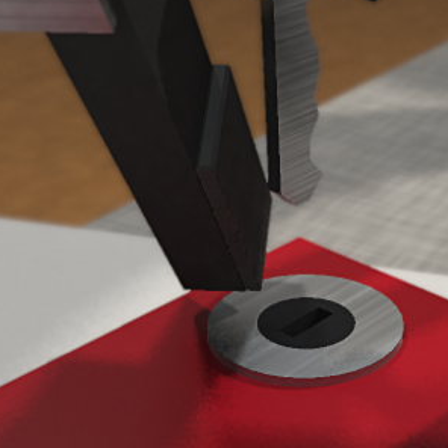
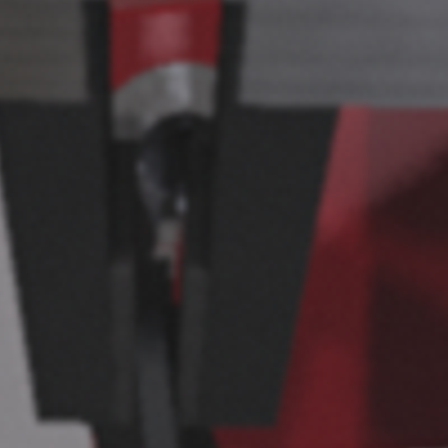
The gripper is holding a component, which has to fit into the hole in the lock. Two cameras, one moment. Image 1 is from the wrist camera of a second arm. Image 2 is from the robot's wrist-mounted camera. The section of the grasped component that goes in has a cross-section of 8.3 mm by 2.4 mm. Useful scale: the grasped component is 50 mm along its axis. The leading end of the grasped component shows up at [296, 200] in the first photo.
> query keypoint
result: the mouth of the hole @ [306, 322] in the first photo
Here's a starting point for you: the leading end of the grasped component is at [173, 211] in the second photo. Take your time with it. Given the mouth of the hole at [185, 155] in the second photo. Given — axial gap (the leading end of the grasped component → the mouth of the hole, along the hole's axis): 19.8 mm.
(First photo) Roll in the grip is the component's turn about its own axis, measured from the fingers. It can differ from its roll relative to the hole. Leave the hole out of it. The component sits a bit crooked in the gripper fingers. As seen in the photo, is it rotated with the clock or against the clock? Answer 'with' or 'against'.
against

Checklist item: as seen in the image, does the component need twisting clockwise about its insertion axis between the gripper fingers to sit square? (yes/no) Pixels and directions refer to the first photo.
Yes

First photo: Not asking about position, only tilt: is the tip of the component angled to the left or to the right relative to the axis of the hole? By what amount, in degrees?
2° right

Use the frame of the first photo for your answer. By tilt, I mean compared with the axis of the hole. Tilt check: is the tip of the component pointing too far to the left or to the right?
right

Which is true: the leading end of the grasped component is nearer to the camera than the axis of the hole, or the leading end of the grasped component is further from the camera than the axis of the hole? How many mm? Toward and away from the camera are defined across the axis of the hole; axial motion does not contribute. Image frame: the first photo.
0.1 mm nearer

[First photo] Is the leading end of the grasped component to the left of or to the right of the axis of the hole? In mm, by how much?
1.4 mm left

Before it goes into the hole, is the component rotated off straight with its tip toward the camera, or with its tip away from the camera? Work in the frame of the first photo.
It's rotated with its tip away from the camera.
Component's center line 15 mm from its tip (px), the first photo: [293, 99]
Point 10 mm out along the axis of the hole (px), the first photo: [306, 262]
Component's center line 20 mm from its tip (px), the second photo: [167, 277]
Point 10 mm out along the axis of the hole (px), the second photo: [182, 179]
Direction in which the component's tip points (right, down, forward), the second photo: [0.06, -0.53, 0.85]
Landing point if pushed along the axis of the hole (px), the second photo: [179, 161]
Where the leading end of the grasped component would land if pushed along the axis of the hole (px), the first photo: [297, 322]

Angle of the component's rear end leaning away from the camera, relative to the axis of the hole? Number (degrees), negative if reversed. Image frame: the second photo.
2

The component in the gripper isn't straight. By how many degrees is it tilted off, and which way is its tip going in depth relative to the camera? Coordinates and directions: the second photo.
2°, tip toward the camera
